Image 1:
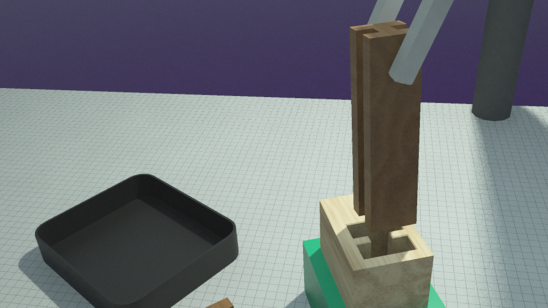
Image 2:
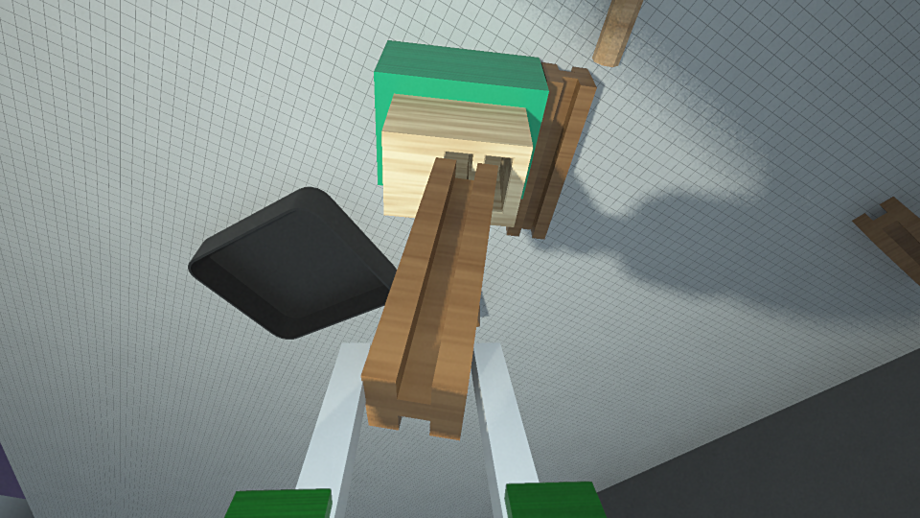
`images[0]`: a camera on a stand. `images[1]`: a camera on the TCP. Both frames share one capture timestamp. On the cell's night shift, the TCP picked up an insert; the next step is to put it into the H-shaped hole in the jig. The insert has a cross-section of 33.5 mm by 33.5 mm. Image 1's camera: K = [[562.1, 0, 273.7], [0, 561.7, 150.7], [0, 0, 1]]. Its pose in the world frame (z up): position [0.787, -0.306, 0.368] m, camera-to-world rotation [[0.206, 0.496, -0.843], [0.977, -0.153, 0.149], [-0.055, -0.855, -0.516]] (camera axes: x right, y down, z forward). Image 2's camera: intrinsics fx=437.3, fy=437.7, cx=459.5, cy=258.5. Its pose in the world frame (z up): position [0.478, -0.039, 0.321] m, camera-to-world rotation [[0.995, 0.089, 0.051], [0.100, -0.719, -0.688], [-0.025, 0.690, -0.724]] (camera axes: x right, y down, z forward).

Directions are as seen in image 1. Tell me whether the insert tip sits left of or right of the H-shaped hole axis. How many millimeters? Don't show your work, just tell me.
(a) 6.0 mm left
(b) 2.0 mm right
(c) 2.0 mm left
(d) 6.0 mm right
b

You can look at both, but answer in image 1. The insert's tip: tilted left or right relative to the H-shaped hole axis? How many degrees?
right, 2°

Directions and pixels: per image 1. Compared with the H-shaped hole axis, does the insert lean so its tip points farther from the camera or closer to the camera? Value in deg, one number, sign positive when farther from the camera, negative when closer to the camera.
-6

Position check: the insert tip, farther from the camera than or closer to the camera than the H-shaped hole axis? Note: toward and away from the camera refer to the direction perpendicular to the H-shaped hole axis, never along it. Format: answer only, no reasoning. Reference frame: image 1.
farther

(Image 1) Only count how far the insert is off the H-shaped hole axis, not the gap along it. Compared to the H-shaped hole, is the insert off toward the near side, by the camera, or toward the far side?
Toward the far side, 8.1 mm.

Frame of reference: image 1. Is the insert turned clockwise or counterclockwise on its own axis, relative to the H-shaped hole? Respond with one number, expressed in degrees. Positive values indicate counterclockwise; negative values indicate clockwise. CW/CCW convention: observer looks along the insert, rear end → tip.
+2

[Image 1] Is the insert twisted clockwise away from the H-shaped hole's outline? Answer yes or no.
No

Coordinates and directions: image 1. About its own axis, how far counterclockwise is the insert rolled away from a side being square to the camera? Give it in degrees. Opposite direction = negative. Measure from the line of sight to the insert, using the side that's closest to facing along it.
+23

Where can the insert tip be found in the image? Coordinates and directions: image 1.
(384,216)

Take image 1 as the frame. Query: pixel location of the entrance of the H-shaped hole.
(380,236)

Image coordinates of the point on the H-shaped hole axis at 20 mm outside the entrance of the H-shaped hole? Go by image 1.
(381,213)

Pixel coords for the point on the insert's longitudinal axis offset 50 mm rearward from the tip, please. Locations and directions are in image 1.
(384,152)

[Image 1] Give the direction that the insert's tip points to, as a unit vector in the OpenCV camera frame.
[0.08, 0.90, 0.42]

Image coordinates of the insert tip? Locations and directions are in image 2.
(464,187)

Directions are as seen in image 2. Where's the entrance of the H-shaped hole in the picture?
(475,184)

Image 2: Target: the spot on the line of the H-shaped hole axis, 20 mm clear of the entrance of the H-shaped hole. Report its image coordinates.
(475,204)

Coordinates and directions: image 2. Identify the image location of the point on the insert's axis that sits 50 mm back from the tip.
(451,246)

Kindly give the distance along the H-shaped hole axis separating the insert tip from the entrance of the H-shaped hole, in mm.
12.0 mm

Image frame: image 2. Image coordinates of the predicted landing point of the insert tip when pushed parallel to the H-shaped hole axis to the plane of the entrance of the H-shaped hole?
(465,175)

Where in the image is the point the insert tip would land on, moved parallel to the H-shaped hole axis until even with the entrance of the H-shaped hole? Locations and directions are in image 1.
(383,229)

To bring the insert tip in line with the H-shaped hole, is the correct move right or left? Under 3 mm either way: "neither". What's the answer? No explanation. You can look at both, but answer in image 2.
right

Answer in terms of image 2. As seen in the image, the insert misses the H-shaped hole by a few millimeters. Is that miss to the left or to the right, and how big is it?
To the left, 6.1 mm

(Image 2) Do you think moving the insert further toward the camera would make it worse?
Yes
